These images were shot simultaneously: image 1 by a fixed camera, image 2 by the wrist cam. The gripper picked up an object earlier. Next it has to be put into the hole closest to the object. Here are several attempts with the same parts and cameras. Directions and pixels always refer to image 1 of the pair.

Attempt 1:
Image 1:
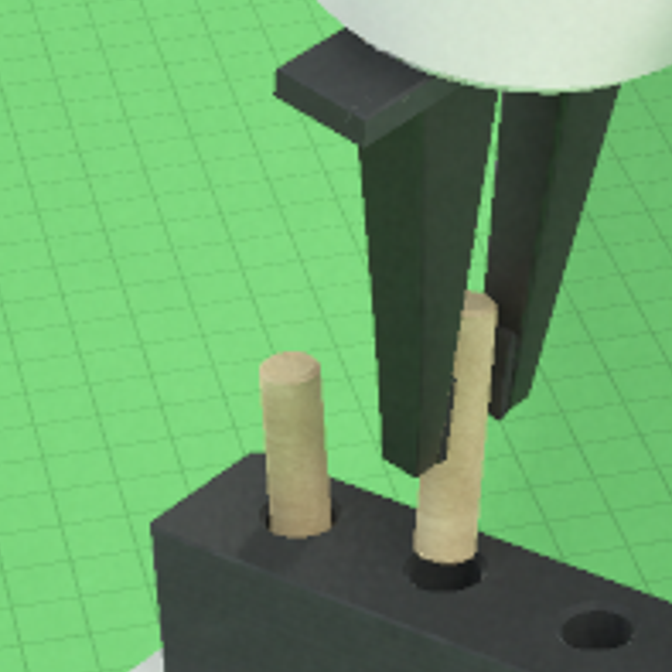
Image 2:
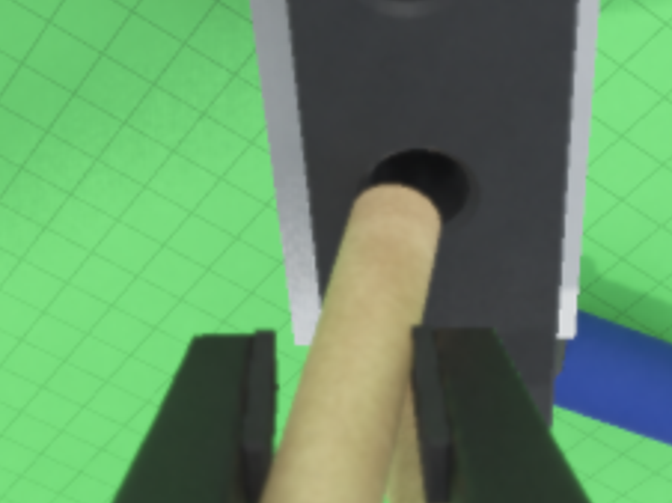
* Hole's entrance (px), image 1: [445, 568]
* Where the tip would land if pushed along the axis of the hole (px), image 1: [444, 557]

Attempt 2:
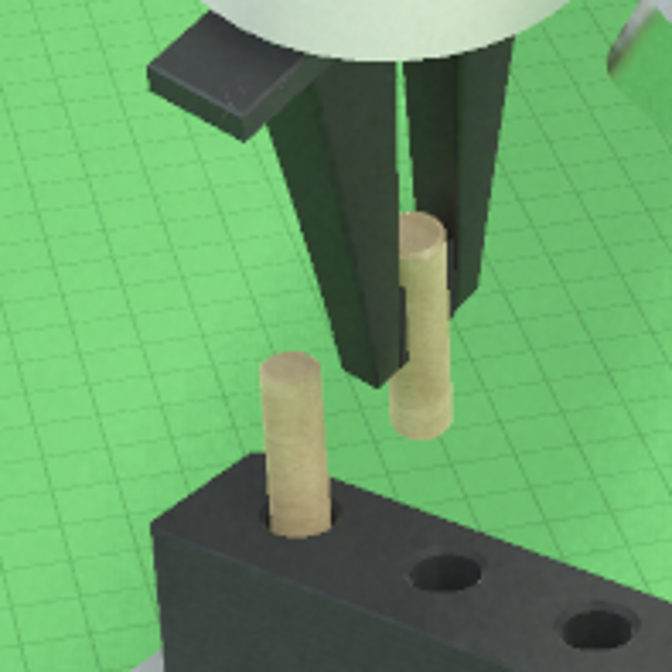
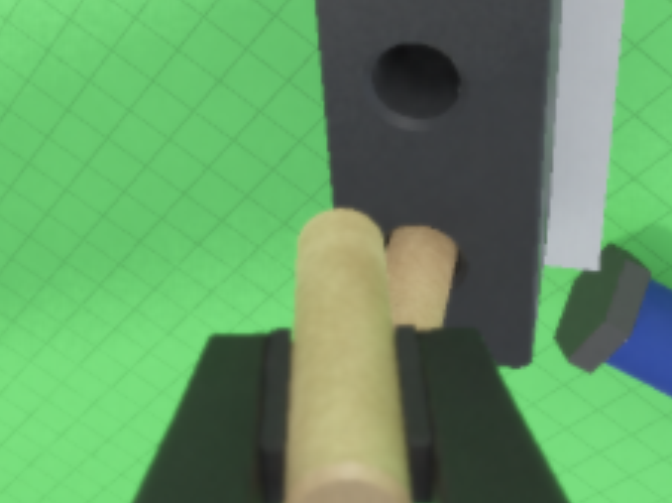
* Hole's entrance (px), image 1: [445, 568]
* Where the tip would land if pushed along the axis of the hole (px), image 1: [428, 542]

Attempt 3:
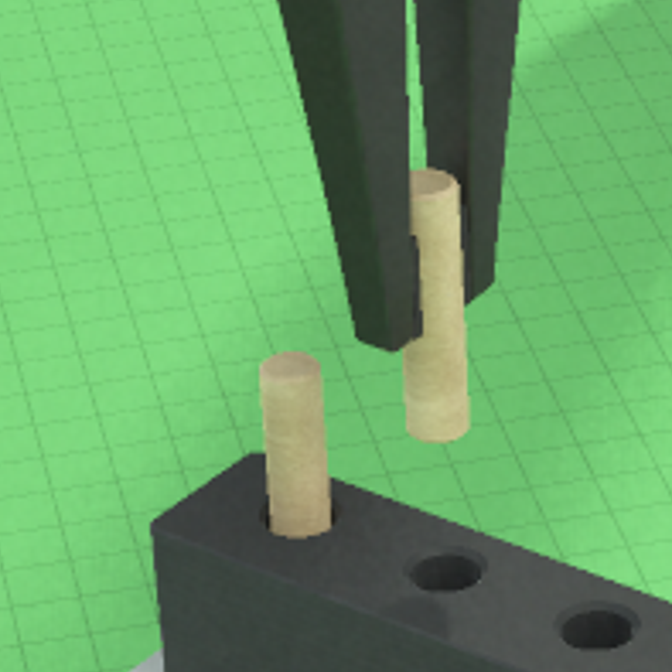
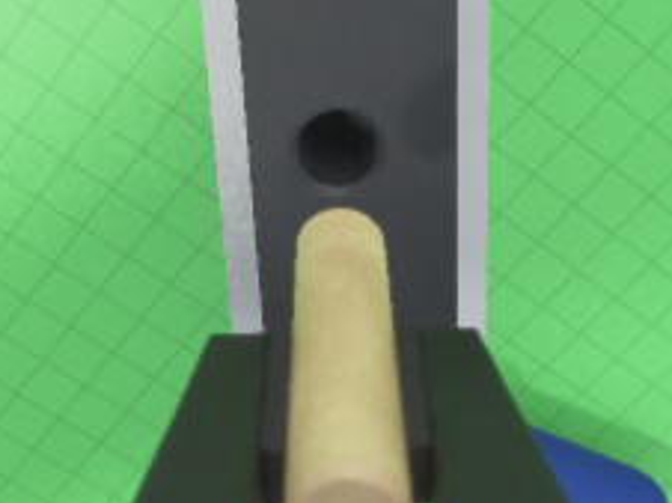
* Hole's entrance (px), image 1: [445, 568]
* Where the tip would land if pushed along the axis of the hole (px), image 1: [445, 568]

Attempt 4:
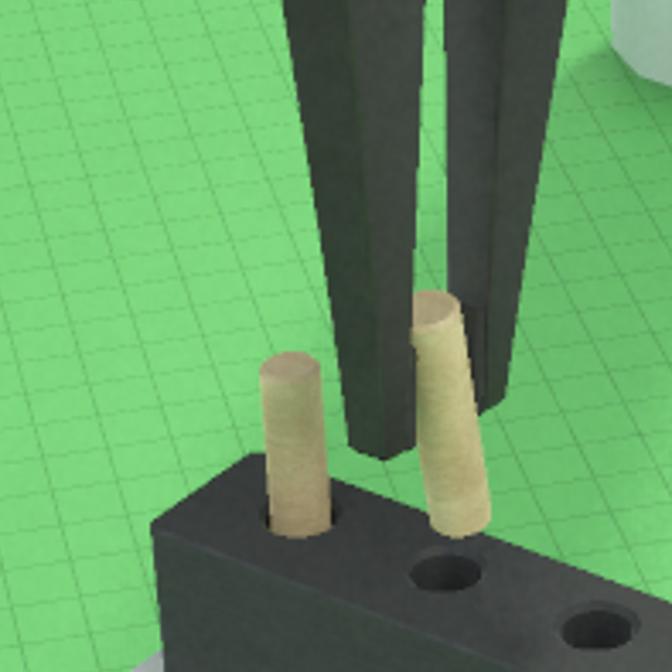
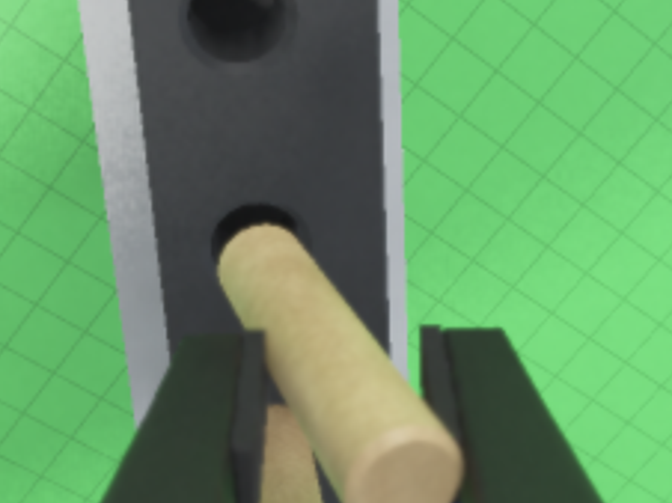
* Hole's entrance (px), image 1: [445, 568]
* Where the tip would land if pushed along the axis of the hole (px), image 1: [464, 574]
